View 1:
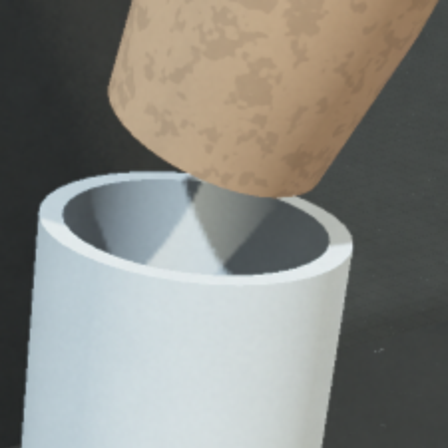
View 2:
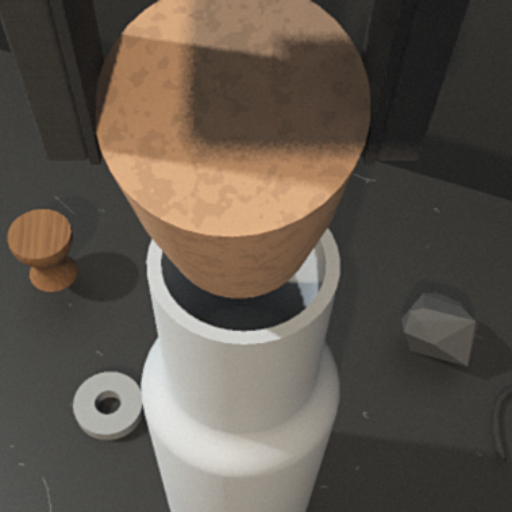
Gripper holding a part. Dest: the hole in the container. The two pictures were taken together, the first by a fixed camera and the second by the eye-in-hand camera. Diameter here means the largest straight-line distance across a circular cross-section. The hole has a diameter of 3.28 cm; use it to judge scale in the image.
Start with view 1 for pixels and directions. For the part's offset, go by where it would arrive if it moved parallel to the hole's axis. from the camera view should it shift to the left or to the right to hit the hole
to the left
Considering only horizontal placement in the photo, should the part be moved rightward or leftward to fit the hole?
It should be moved leftward.
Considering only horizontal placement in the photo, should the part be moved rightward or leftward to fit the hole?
It should be moved leftward.
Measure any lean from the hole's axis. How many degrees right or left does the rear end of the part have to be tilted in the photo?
17° left.
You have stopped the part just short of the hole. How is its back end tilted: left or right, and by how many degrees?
Right, 17°
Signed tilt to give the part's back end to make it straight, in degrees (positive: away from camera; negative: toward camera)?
+9°
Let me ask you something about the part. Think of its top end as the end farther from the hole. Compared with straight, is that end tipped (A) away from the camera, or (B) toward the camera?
B
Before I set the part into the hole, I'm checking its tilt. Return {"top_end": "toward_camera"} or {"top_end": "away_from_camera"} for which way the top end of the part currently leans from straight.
{"top_end": "toward_camera"}
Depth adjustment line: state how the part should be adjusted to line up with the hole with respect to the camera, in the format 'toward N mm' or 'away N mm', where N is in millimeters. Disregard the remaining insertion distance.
away 1.4 mm
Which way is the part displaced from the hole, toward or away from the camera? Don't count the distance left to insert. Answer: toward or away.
toward
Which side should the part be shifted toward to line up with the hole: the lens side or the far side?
the far side
